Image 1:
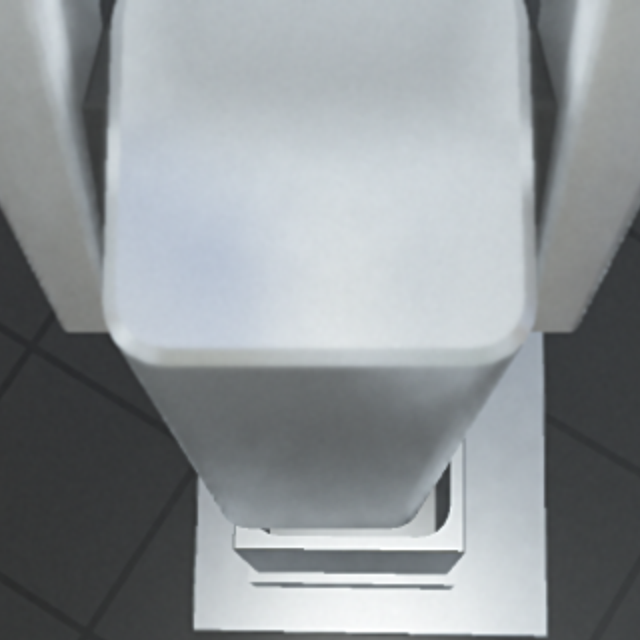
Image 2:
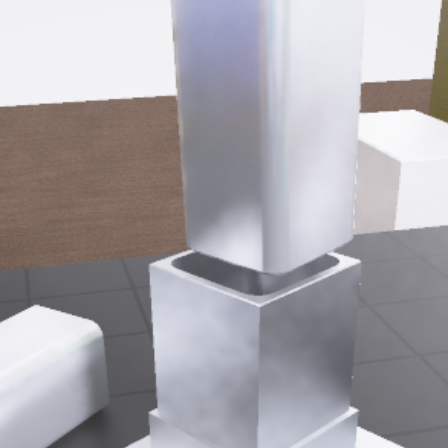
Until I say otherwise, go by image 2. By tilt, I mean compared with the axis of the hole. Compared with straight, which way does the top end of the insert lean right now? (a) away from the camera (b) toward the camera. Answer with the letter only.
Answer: b
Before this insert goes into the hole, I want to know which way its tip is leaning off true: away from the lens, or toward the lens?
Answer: Away from the lens
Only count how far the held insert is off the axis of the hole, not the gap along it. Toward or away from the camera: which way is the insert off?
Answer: Away from the camera
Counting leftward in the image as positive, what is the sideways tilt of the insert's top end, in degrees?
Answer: 2°
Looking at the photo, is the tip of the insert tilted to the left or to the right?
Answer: To the right.
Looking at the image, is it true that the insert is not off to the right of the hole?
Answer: No
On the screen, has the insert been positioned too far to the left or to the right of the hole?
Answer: It has been positioned too far to the right.
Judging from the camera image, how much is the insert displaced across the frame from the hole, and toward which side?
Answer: 4 mm toward the right
